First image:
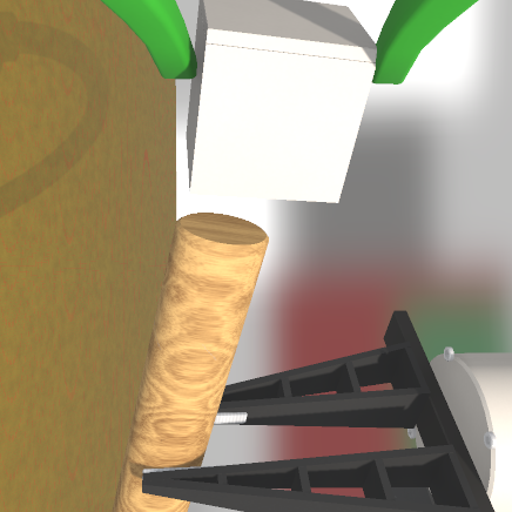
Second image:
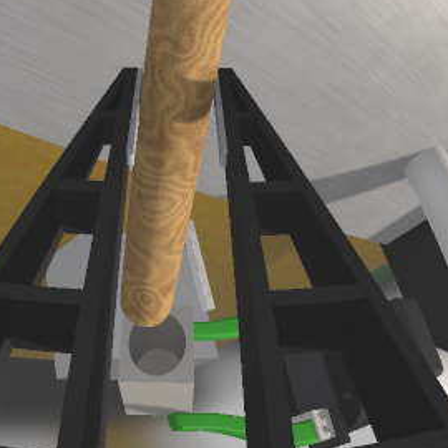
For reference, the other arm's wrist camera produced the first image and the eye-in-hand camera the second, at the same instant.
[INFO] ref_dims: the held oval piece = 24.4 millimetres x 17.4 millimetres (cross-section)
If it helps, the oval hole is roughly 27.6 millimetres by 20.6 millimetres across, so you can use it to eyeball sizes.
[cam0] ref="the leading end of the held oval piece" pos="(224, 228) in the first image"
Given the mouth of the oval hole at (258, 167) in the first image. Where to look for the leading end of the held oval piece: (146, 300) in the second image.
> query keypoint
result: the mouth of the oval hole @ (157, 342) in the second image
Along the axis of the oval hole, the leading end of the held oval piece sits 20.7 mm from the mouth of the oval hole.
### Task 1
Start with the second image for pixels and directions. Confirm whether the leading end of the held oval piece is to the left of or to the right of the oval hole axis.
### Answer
left
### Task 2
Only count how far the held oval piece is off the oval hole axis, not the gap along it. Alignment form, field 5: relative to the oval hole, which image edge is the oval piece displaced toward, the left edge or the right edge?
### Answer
Left edge
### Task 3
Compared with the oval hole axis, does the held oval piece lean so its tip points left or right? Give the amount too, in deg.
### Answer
left, 8°
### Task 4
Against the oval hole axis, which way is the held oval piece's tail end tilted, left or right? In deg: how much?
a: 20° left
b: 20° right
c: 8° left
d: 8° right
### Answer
d
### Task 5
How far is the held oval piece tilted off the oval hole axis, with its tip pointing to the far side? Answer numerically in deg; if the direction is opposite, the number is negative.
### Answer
-6
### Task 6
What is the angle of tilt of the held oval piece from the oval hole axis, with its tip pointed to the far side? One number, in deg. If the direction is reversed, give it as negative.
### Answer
-6
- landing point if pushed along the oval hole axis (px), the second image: (148, 329)
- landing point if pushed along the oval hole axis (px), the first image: (234, 158)
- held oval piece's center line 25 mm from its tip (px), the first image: (203, 306)
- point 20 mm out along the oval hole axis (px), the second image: (155, 314)
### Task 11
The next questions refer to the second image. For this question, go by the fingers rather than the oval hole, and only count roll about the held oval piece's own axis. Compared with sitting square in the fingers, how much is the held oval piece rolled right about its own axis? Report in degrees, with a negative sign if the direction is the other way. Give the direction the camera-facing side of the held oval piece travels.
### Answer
-1
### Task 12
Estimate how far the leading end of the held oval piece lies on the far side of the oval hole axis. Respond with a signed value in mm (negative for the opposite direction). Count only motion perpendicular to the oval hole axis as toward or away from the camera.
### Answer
5.6
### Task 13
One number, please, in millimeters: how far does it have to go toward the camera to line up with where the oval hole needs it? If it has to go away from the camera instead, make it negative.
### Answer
+5.6 mm
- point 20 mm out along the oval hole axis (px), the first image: (246, 234)
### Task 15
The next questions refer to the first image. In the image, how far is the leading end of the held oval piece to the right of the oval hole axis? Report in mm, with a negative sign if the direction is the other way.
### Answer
-5.9
